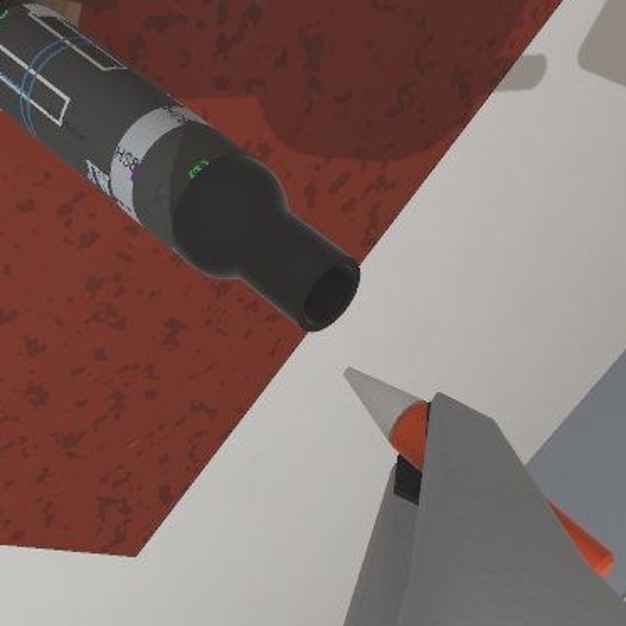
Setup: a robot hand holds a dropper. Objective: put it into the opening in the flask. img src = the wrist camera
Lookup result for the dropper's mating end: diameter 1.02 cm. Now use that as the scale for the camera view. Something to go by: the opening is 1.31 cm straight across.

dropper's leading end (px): [347, 371]
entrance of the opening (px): [329, 295]
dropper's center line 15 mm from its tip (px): [401, 417]
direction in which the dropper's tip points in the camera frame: [-0.70, -0.61, 0.36]
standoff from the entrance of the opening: 10.4 mm
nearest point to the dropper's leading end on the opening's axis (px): [368, 325]
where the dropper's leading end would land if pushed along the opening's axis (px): [310, 341]
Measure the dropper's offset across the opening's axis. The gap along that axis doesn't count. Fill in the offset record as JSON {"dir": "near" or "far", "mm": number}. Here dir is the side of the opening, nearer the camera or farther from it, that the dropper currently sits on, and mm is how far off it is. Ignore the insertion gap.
{"dir": "far", "mm": 4.6}
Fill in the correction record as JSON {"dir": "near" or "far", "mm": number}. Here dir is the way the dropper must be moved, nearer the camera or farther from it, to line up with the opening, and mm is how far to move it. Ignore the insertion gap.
{"dir": "near", "mm": 4.6}
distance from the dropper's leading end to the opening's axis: 10.3 mm
